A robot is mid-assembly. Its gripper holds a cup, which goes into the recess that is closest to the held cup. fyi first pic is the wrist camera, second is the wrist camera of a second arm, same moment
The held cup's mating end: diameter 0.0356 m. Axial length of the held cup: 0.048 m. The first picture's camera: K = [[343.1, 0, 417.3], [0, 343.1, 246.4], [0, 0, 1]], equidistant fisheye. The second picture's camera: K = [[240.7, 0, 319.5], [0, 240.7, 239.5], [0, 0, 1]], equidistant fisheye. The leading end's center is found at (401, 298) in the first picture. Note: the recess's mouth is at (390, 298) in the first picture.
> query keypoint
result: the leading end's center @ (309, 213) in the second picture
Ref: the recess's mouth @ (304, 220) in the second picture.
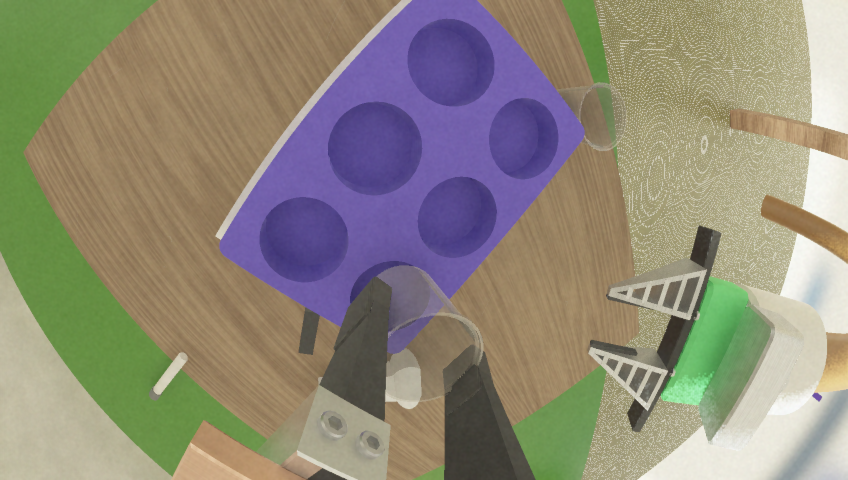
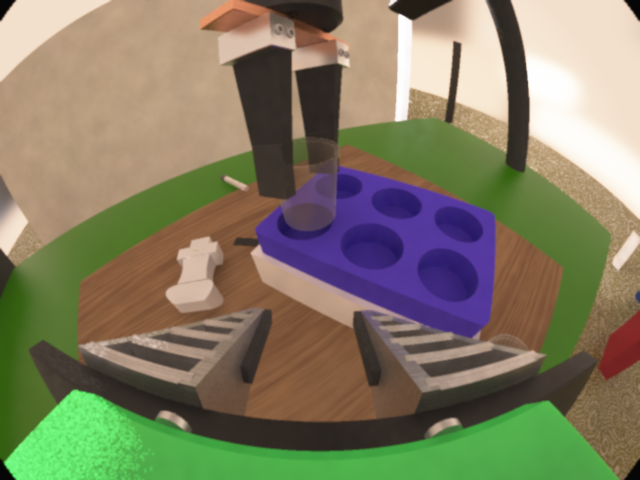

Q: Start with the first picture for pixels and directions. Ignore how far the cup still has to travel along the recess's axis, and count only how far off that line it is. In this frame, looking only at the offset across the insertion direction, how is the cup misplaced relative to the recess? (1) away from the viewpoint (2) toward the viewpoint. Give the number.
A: 2
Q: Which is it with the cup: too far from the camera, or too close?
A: Too close to the camera, 2.6 mm.
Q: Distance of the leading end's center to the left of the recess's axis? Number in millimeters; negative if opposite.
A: -4.8
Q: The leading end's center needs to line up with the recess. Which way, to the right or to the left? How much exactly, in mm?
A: Left, 4.8 mm
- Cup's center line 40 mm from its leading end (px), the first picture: (423, 348)
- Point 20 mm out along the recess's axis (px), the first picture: (399, 319)
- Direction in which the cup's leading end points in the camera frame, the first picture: [-0.25, -0.37, 0.90]
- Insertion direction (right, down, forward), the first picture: [-0.25, -0.37, 0.90]
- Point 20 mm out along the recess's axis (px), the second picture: (301, 197)
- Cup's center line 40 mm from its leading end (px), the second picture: (304, 162)
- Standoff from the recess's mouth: 7.9 mm
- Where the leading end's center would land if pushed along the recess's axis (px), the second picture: (310, 222)
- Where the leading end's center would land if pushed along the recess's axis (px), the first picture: (397, 290)
